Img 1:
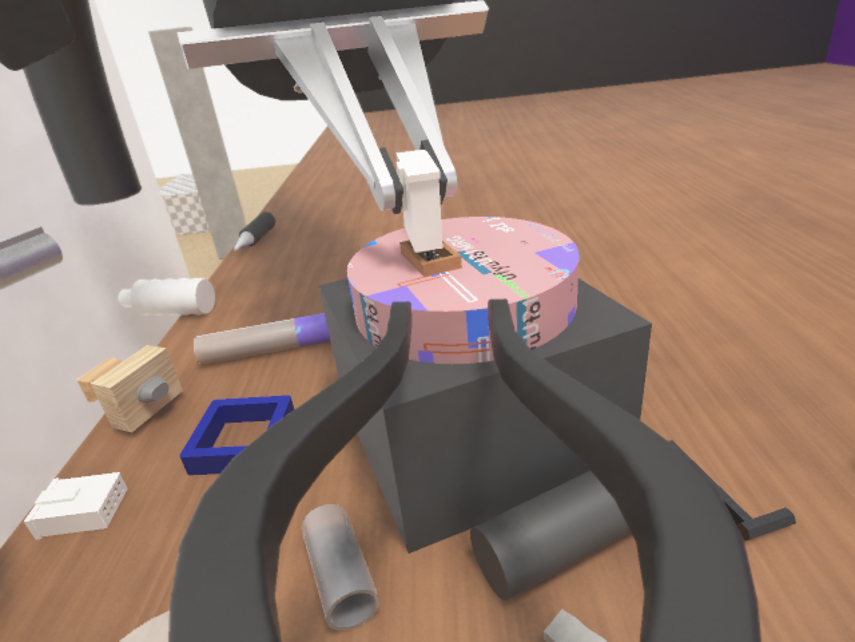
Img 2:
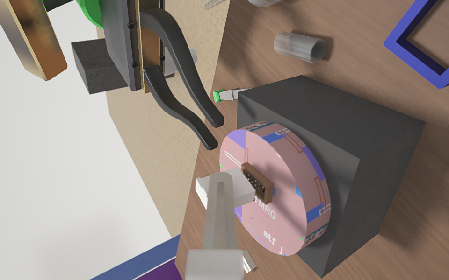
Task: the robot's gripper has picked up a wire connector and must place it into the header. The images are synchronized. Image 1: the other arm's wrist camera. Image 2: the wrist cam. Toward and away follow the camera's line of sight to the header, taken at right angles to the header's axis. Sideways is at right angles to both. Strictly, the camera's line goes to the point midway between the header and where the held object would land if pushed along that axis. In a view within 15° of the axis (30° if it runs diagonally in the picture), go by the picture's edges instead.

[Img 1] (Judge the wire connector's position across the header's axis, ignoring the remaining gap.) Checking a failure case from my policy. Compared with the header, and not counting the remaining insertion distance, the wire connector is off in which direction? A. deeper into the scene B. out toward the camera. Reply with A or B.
B

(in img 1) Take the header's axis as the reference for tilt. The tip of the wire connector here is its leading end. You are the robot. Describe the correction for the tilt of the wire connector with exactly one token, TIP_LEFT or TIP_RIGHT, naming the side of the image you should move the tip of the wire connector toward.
TIP_RIGHT

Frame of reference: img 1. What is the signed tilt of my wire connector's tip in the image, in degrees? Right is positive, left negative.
-2°

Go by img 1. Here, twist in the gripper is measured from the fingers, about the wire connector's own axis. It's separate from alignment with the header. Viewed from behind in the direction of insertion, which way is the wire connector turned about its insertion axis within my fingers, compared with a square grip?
Clockwise

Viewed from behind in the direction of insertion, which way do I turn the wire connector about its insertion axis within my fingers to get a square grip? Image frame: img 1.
Anticlockwise

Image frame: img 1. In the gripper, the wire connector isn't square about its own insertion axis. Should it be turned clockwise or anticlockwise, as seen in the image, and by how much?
anticlockwise, 10°

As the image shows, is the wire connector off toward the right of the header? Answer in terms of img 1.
No

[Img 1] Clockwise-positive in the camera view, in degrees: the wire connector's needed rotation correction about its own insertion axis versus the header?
-10°

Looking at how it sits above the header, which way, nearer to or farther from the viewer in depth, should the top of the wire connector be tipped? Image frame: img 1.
Away from the viewer

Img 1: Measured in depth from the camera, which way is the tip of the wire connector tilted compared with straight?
Away from the camera
